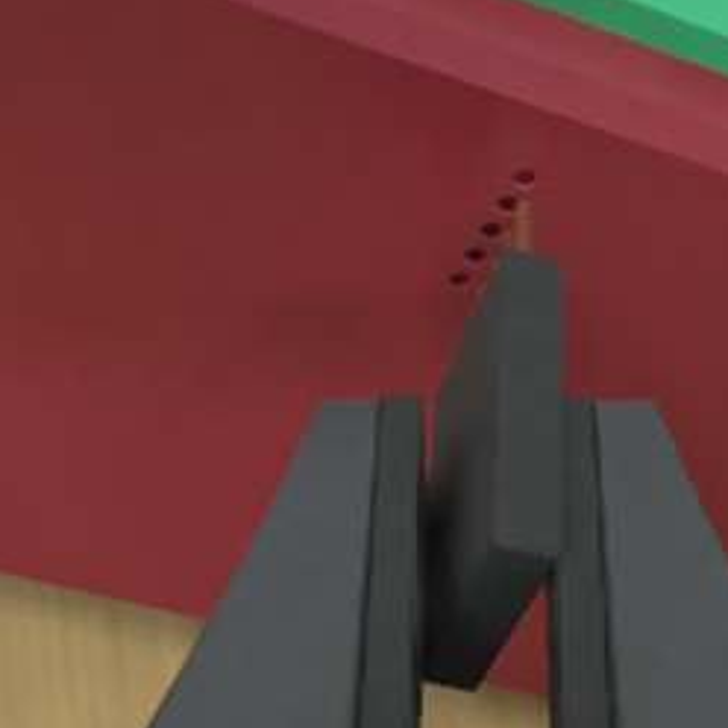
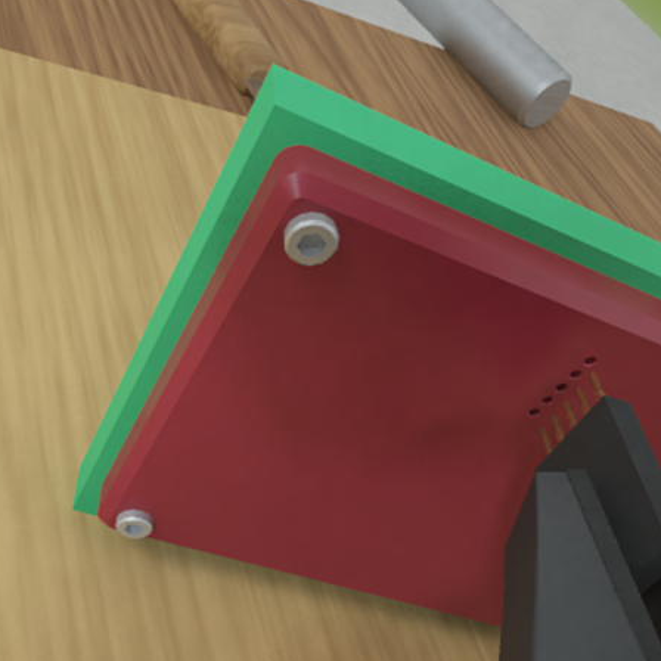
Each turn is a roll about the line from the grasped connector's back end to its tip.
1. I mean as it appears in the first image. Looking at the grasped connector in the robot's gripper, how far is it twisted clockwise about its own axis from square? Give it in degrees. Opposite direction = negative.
18.0
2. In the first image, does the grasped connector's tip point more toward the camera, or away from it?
Away
